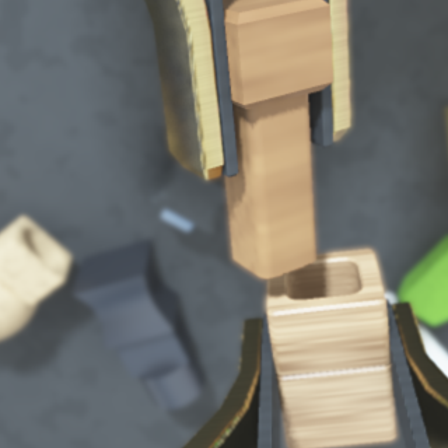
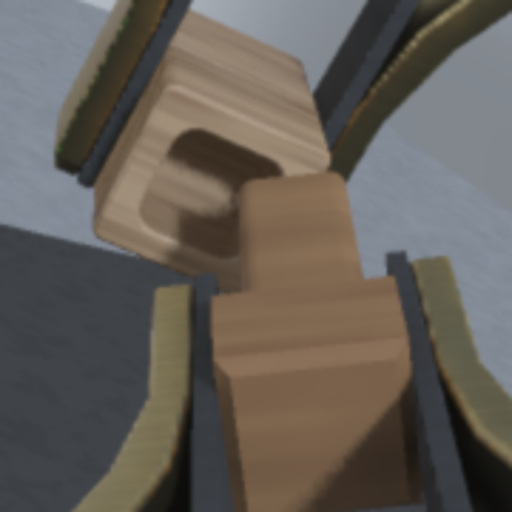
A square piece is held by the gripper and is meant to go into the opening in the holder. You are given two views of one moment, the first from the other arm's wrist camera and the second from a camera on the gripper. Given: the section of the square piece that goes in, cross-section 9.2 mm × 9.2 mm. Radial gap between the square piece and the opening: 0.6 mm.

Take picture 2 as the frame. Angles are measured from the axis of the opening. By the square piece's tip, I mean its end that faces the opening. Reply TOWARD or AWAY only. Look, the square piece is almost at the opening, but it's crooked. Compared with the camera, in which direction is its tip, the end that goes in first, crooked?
AWAY

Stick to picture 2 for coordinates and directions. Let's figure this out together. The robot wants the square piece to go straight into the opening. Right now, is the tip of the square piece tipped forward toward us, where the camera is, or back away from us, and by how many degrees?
Back away from us, 2 degrees.

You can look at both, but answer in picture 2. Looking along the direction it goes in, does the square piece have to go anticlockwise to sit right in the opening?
No

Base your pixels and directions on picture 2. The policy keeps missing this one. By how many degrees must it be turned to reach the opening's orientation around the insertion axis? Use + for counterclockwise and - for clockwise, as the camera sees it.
-34°

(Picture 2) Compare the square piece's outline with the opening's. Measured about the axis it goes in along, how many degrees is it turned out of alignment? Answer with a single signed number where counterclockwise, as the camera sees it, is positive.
+34 degrees

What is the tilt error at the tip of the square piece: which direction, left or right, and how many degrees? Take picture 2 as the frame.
Right, 2°

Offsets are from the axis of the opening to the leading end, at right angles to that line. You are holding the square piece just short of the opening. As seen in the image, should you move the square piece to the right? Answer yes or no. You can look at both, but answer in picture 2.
No

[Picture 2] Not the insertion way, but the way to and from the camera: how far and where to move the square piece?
1 mm closer to the camera

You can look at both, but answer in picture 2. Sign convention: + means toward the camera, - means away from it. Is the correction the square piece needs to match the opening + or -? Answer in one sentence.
The correction is +.
